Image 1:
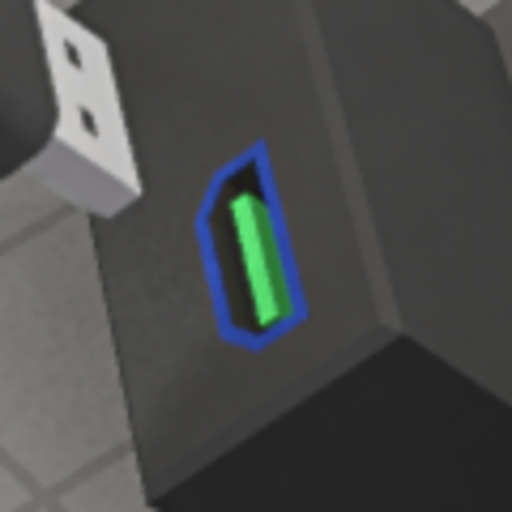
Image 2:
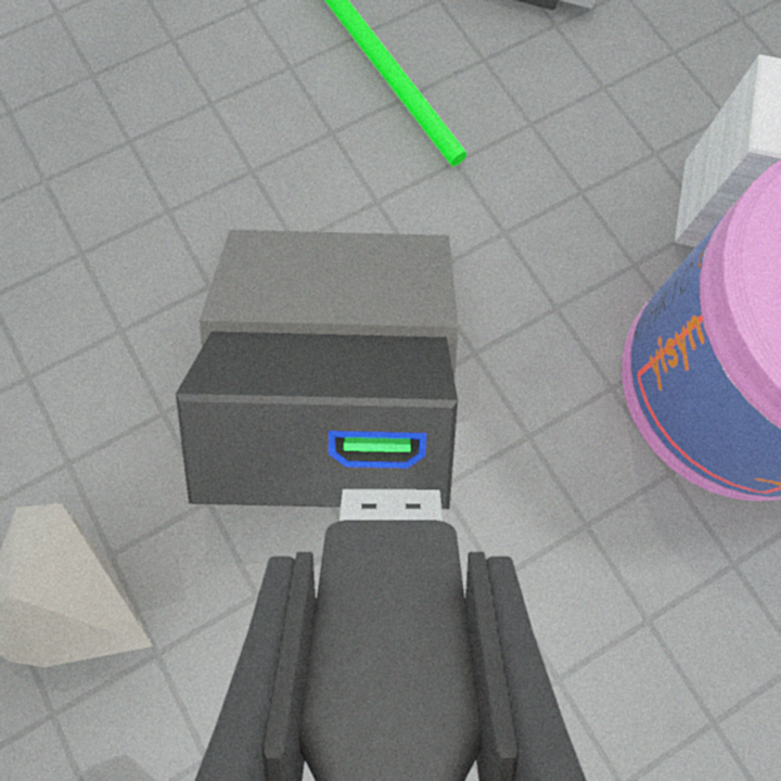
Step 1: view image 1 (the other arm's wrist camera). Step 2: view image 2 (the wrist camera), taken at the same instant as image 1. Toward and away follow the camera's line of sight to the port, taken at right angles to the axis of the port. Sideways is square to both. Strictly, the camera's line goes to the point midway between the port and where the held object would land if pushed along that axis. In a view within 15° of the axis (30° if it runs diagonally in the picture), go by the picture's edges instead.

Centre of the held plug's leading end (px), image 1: (98, 138)
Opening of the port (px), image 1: (246, 253)
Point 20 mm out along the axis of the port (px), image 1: (48, 119)
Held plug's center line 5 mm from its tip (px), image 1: (46, 102)
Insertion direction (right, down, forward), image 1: [0.70, 0.45, 0.56]
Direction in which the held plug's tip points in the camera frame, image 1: [0.69, 0.46, 0.56]
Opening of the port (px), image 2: (377, 449)
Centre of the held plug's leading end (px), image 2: (391, 501)
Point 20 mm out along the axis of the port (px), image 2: (374, 521)
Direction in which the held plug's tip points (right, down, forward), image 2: [0.00, -0.45, 0.89]
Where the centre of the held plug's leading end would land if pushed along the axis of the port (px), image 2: (391, 438)
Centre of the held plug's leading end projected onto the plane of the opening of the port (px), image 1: (278, 260)
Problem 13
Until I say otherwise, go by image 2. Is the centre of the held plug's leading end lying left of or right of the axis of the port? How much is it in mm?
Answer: Right, 2.3 mm
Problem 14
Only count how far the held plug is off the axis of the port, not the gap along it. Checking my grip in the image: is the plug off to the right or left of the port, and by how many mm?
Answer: Right, 2.3 mm
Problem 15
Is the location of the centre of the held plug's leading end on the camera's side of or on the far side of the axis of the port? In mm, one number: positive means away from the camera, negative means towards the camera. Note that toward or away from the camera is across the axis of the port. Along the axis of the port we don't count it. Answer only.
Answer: -2.2
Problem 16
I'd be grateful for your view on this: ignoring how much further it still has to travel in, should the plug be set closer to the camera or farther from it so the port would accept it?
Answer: farther
